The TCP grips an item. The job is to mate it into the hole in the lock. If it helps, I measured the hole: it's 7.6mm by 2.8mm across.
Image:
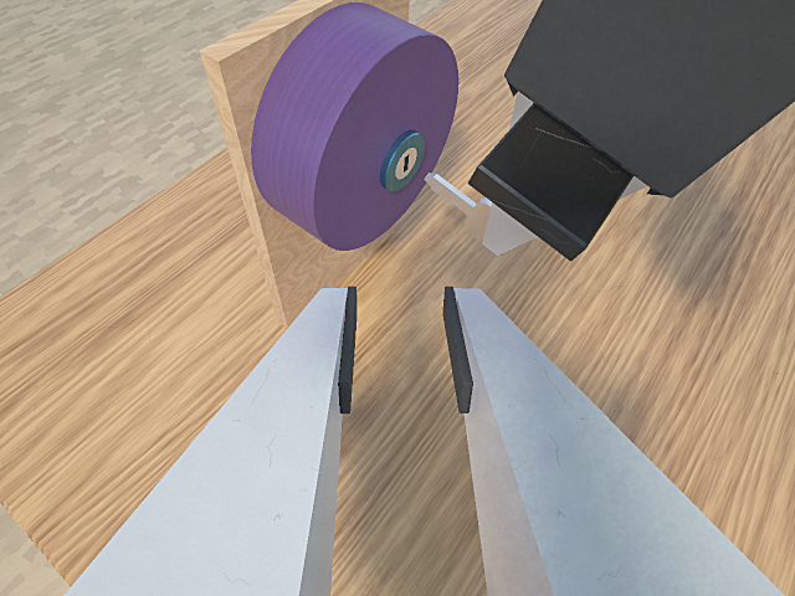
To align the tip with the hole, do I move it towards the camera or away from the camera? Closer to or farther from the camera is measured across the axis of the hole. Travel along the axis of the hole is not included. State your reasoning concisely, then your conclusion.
Tip at [426, 176], hole at [406, 163]
Gap along the axis ≈ 8.4 mm
Pushed straight in, it lands at [409, 166]
Its miss has a component of 4.1 px away from the camera
Scale that way ≈ 1.12 px/mm
Offset = 4.1 / 1.12 = 3.7 mm
Answer: Towards

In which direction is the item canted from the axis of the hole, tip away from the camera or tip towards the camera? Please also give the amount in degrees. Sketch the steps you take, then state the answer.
Tip at [426, 176]
20 mm back along its center line: [467, 207]
If it were straight, that would be at [469, 201]
The difference has a component of 3.6 px away from the camera
At about 0.8 px/mm, that's 3.6 / 0.8 = 4.5 mm
Its rear end leans asin(4.5 / 20) = 13° that way, so its tip points towards the camera
Answer: Towards, 13°

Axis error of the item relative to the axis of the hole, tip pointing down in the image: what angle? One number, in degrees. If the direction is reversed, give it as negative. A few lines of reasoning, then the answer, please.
Tip at [426, 176]
20 mm back along its center line: [467, 207]
If it were straight, that would be at [469, 201]
The difference has a component of 6.4 px down in the image
At about 2.71 px/mm, that's 6.4 / 2.71 = 2.4 mm
Its rear end leans asin(2.4 / 20) = 7° that way, so its tip points up in the image
Answer: -7

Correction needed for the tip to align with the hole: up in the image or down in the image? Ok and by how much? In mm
Up, 0.2 mm

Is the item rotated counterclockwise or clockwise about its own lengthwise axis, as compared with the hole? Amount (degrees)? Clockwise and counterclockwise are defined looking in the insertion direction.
Unclear from this view: probably between 4° clockwise and 27° counterclockwise. I'd look again from closer, or from another side.
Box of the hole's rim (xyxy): [403, 154, 409, 173]
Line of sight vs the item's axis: 80°
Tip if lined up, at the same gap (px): [423, 173]
